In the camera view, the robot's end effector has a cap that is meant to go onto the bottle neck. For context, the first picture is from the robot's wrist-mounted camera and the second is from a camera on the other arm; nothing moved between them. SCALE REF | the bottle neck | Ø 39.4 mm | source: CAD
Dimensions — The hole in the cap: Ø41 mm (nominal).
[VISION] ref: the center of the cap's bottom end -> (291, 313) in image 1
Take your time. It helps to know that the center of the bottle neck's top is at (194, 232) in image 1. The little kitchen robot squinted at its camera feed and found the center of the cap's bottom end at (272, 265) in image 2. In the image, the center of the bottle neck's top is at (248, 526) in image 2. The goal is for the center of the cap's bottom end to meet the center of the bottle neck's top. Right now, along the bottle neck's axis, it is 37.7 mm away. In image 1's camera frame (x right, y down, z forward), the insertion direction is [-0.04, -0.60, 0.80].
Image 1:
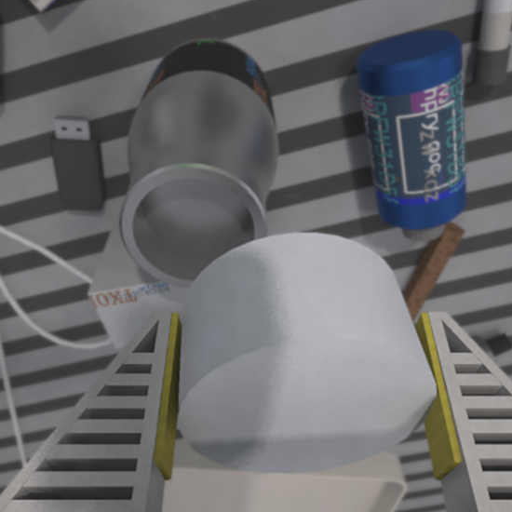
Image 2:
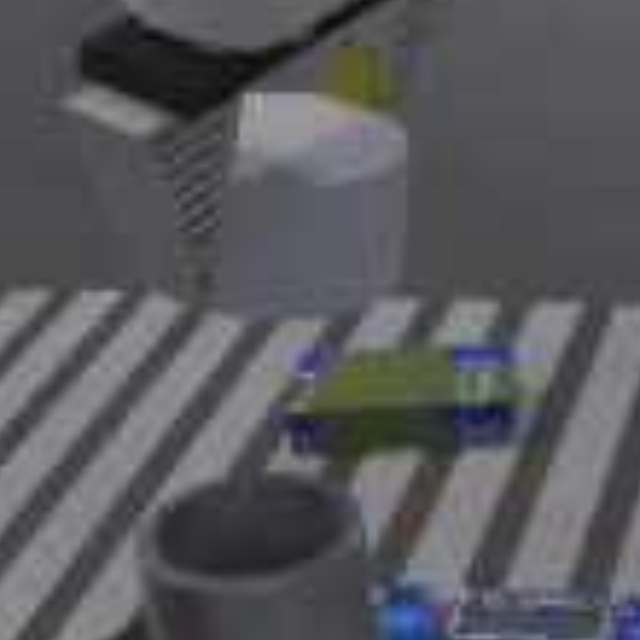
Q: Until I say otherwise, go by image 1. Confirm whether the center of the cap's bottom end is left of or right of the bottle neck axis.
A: right

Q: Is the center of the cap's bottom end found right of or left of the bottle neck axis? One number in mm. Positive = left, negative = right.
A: -22.4

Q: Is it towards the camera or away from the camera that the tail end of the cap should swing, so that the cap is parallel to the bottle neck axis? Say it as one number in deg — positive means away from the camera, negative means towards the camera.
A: -8

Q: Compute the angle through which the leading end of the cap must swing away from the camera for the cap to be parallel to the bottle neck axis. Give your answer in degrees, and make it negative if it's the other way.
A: +8

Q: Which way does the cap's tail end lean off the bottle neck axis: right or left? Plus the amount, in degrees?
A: right, 3°

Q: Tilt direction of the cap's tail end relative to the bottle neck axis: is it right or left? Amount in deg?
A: right, 3°

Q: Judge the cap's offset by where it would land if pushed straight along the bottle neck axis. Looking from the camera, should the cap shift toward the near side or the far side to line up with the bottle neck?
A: Far side
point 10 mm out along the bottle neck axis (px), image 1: (191, 254)
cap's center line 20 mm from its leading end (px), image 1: (305, 400)
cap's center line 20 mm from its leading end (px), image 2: (276, 154)
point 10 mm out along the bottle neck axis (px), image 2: (240, 474)
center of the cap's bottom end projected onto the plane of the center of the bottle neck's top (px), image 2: (298, 461)
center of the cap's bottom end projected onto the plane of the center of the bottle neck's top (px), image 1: (278, 218)
